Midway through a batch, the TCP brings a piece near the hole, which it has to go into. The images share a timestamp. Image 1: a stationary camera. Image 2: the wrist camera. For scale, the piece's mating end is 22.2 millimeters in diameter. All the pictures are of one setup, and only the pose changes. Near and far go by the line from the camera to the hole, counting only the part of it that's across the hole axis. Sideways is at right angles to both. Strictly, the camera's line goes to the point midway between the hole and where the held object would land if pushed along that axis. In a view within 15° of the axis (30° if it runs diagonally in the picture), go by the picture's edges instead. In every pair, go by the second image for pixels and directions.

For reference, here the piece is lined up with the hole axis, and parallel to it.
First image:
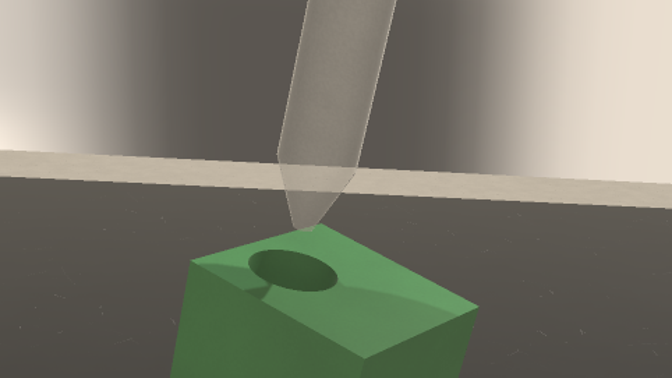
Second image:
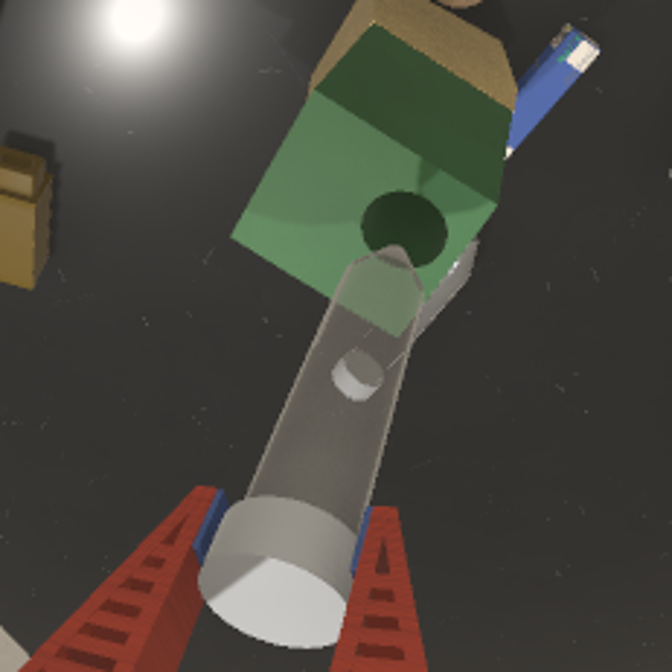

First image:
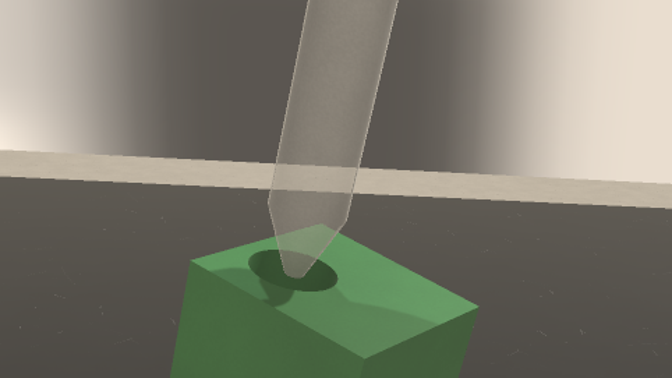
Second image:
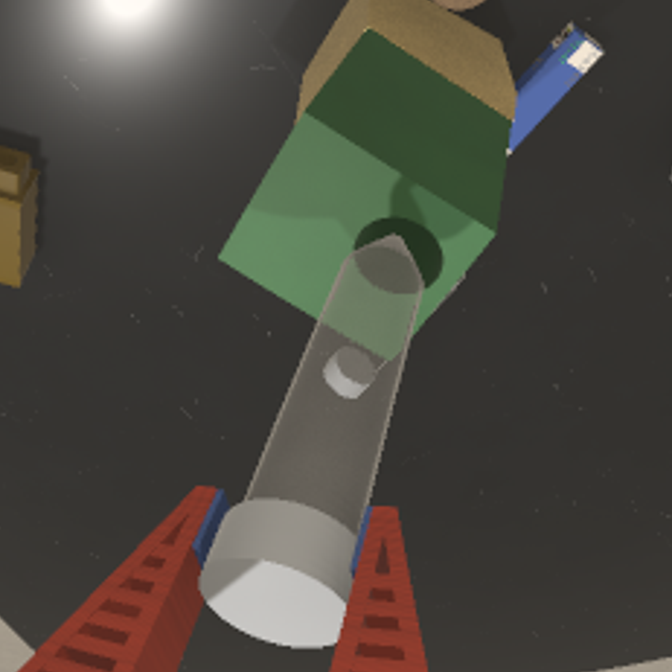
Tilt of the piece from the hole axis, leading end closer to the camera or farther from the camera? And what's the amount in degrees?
0 degrees
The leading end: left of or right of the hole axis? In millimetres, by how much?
Left, 2.2 mm
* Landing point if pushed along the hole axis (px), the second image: (395, 240)

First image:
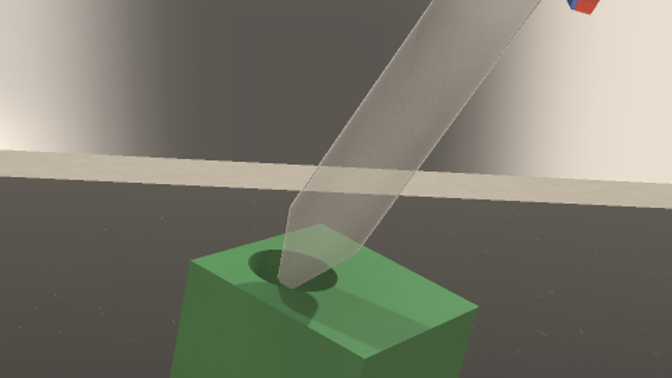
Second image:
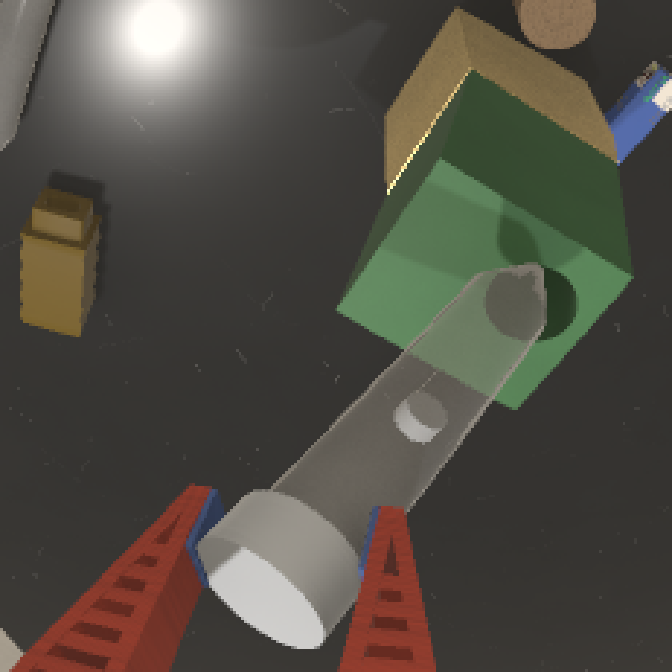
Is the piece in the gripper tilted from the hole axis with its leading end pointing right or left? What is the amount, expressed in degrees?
Right, 21 degrees
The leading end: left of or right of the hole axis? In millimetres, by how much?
Right, 0.5 mm
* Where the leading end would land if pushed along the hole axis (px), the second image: (534, 269)

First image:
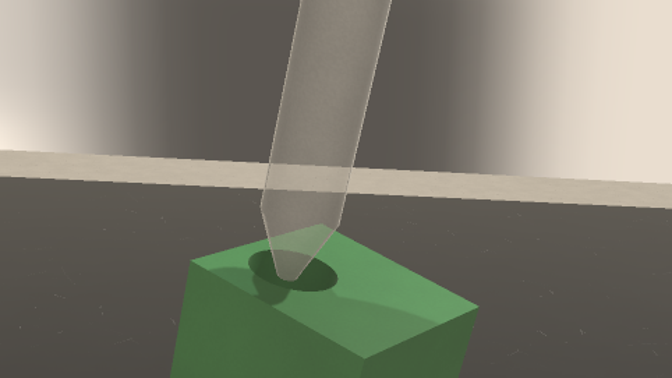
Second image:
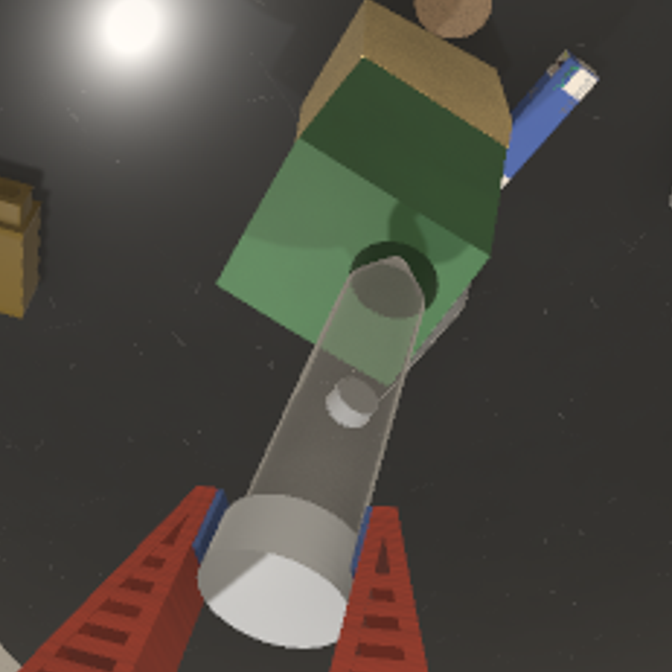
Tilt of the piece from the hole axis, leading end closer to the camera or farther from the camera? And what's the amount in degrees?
Farther, 2 degrees
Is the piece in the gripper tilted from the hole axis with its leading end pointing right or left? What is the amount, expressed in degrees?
Right, 1 degree
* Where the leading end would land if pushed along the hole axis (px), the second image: (396, 264)

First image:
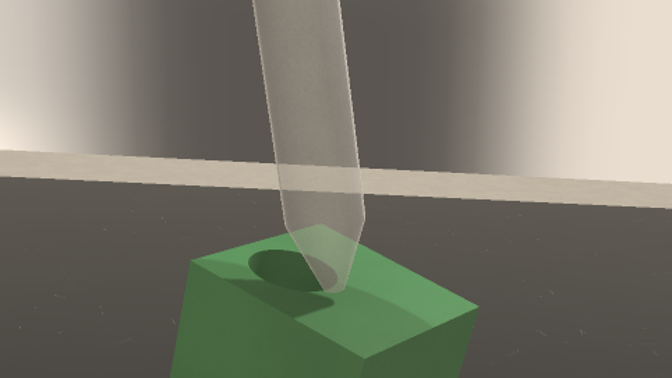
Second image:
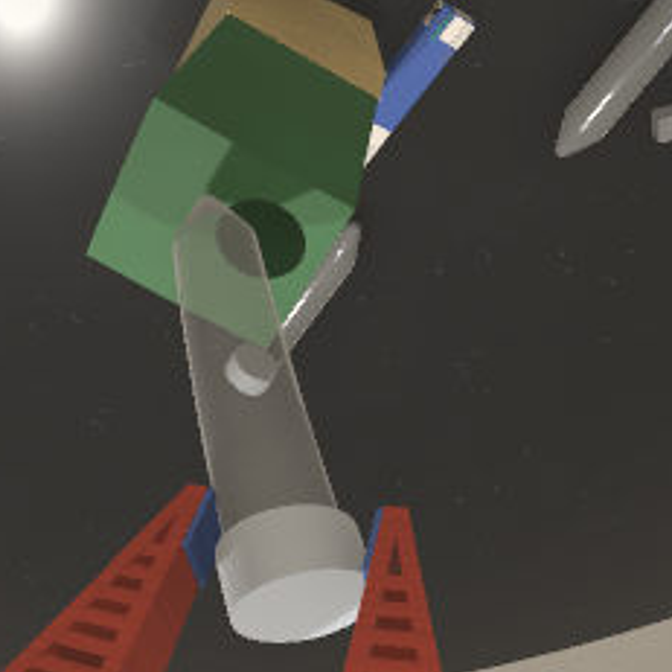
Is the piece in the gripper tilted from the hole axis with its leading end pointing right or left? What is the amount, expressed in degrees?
Left, 21 degrees
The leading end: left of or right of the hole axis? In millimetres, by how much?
Left, 17.8 mm
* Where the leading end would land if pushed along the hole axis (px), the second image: (210, 197)
